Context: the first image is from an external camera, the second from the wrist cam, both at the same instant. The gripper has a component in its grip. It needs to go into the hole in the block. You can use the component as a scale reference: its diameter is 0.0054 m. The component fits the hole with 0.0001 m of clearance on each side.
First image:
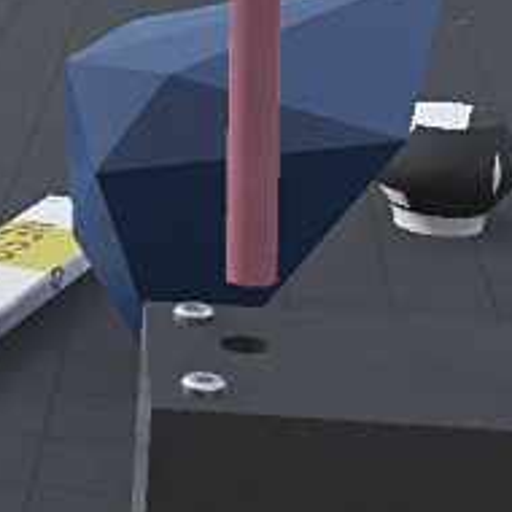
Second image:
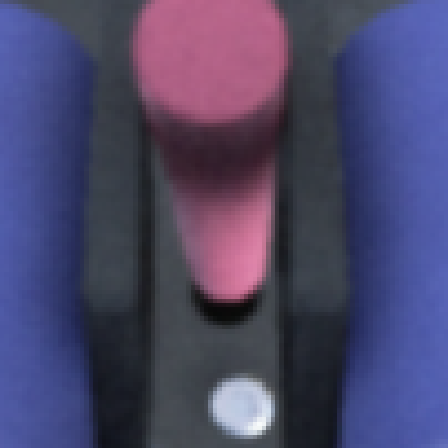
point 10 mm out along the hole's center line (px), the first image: (250,257)
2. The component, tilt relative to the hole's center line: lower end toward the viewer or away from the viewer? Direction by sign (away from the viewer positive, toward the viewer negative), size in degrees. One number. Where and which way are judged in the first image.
-6
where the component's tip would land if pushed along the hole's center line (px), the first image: (246,346)
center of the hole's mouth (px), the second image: (226,291)
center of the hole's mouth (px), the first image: (244,344)
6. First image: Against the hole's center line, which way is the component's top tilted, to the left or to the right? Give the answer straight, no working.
left
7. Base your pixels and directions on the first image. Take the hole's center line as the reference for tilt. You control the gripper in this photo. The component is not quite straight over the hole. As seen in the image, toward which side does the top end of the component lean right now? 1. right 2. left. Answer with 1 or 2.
2
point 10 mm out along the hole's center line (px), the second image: (227,262)
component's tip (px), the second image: (227,263)
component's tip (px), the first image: (251,282)
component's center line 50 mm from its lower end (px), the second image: (218,152)
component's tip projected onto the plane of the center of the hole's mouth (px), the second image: (226,284)
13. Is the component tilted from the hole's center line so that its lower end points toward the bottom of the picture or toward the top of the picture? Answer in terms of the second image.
up
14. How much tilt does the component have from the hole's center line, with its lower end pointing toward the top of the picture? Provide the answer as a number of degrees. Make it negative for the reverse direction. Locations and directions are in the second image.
7
